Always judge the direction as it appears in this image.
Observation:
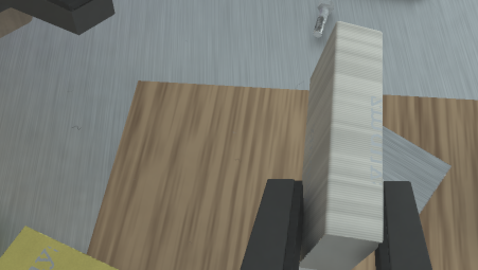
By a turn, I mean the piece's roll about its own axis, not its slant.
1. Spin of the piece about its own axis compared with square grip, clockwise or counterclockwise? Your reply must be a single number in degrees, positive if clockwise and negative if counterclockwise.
18

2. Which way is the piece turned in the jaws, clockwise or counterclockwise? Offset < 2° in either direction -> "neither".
clockwise
